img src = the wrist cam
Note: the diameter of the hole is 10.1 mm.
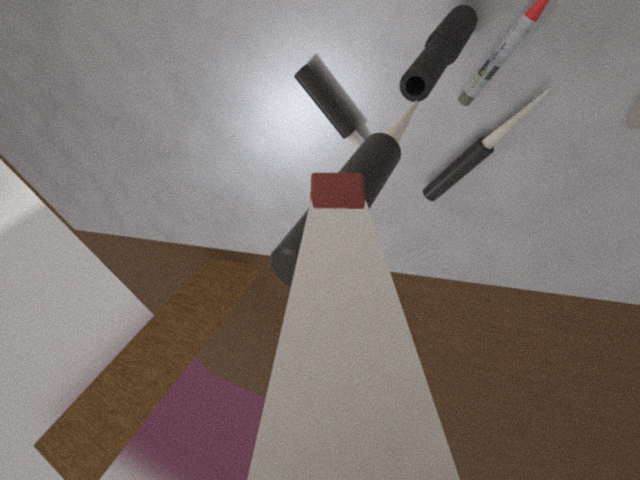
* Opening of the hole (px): [415, 86]
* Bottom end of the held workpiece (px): [416, 102]
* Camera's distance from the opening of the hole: 19.4 cm
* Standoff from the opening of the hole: 1.3 mm
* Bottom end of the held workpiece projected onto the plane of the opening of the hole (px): [417, 101]
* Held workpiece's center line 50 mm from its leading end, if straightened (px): [384, 151]
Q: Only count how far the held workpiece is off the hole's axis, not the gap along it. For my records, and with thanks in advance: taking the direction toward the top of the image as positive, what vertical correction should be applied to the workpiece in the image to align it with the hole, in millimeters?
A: +7.2 mm
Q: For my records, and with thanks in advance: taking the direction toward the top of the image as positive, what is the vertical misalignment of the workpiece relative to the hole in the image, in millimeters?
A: -7.2 mm
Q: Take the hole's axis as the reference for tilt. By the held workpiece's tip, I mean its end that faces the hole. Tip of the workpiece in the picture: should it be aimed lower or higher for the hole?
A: higher
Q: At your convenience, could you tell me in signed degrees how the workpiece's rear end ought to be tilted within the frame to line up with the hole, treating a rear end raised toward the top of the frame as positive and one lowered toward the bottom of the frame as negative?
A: -3°
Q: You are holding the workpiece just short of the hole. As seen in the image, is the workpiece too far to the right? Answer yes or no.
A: Yes
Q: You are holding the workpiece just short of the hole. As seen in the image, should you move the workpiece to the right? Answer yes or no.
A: No
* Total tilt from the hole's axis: 3°
